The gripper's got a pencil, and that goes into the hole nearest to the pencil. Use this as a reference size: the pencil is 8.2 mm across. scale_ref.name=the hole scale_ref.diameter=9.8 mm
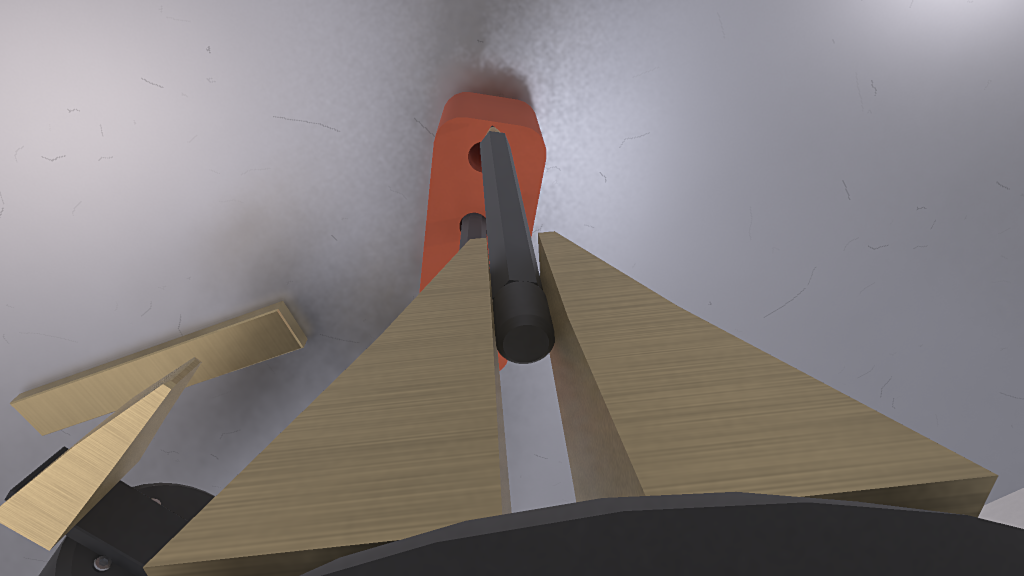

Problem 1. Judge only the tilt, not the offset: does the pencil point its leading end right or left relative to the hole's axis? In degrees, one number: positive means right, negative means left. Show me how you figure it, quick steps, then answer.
Leading end at (492, 127)
50 mm back along its center line: (501, 187)
If it were straight, that would be at (493, 182)
The difference has a component of 8.1 px right
At about 4.57 px/mm, that's 8.1 / 4.57 = 1.8 mm
Its tail end leans asin(1.8 / 50) = 2° that way, so its leading end points left
Final answer: -2
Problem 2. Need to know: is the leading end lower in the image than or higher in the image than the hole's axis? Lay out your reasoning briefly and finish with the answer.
Leading end at (492, 127), hole at (483, 157)
Gap along the axis ≈ 6.2 mm
Pushed straight in, it lands at (492, 121)
Its miss has a component of 35.2 px up in the image
Scale that way ≈ 3.26 px/mm
Offset = 35.2 / 3.26 = 10.8 mm
Final answer: higher
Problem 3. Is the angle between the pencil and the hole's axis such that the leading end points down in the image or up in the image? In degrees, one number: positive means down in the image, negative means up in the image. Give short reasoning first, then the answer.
Leading end at (492, 127)
50 mm back along its center line: (501, 187)
If it were straight, that would be at (493, 182)
The difference has a component of 5.1 px down in the image
At about 4.38 px/mm, that's 5.1 / 4.38 = 1.2 mm
Its tail end leans asin(1.2 / 50) = 1° that way, so its leading end points up in the image
Final answer: -1
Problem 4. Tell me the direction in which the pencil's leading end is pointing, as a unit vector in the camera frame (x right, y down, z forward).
[-0.07, -0.50, 0.86]
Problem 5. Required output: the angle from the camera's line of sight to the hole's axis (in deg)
16
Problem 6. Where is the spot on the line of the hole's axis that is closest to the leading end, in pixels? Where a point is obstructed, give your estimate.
(483, 163)
